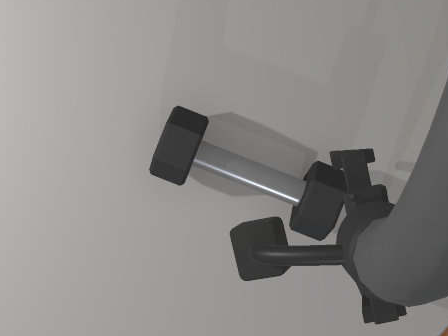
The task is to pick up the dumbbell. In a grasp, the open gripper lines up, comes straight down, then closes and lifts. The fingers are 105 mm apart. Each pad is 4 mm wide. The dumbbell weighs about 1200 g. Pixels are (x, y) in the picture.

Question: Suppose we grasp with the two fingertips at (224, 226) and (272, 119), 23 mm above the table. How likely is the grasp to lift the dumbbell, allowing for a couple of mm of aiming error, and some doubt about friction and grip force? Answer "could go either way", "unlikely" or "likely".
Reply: likely
